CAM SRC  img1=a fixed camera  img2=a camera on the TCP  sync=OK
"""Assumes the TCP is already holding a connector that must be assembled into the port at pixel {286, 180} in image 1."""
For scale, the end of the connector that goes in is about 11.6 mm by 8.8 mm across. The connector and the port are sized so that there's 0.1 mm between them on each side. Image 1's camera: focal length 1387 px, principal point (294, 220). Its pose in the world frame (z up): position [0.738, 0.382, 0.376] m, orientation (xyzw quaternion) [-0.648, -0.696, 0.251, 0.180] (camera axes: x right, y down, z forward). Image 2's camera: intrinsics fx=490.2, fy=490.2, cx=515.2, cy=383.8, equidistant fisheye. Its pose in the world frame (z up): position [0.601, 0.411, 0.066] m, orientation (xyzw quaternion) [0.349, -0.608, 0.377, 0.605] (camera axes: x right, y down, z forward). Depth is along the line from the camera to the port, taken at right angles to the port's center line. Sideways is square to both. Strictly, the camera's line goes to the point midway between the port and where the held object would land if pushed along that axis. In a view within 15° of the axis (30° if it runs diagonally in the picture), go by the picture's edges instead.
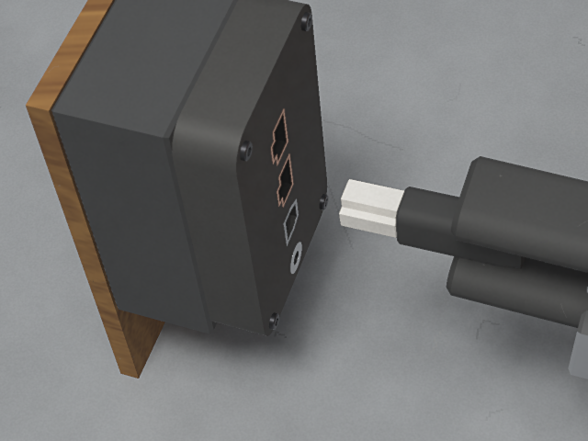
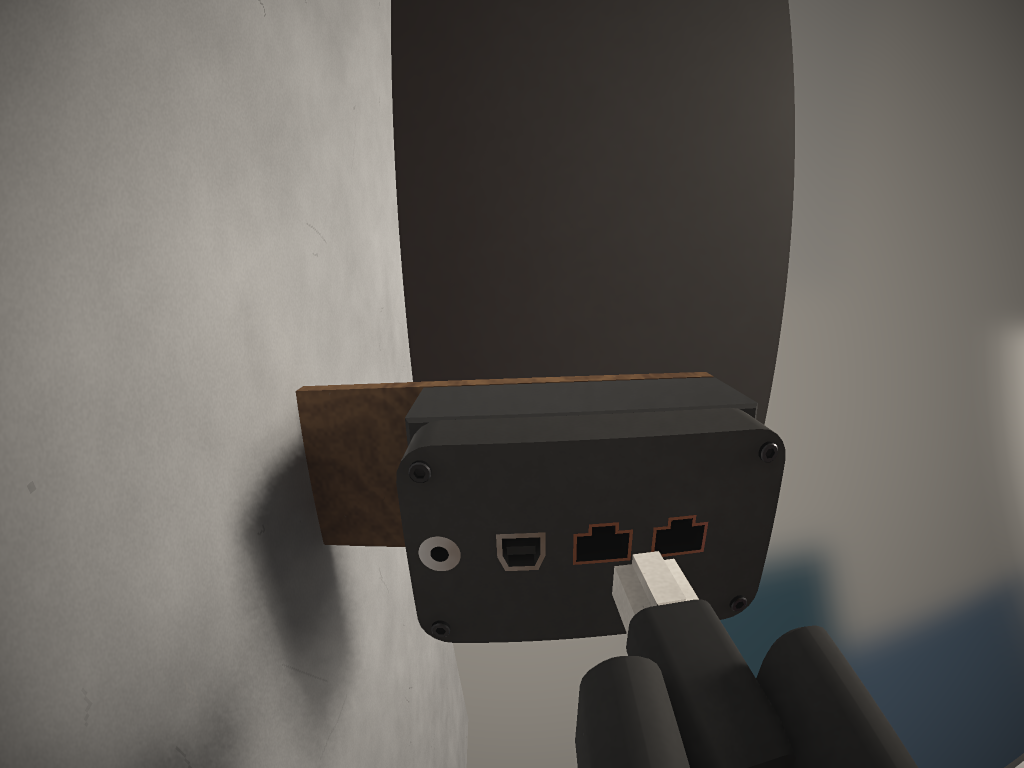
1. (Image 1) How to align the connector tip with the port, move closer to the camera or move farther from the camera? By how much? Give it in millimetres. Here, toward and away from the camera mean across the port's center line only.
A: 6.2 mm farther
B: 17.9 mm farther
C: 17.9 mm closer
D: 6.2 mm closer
A
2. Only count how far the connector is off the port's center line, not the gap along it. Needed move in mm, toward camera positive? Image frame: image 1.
-6.2 mm
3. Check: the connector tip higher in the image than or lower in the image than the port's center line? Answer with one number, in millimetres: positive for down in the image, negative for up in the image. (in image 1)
1.9
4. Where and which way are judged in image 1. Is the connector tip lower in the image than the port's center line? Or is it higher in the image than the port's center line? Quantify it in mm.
1.9 mm lower
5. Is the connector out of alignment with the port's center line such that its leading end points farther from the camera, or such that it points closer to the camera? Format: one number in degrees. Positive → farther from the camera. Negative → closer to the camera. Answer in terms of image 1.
2
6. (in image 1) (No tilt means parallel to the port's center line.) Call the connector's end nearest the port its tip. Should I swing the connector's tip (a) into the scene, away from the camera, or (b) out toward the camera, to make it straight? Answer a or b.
b
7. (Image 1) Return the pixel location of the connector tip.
(346, 202)
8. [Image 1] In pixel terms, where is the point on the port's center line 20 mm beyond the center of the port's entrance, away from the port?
(358, 197)
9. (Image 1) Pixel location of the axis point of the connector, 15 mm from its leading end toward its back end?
(402, 214)
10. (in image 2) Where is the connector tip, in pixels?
(642, 576)
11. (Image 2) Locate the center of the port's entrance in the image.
(602, 547)
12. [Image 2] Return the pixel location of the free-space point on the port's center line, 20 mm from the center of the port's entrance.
(621, 603)
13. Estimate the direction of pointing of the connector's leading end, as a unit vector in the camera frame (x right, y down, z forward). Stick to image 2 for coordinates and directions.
[-0.06, -0.24, 0.97]
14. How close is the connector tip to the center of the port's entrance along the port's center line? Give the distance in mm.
18.6 mm
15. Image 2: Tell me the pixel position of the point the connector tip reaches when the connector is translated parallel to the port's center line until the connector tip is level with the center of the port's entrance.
(621, 526)
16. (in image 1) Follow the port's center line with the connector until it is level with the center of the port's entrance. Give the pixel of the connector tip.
(278, 186)
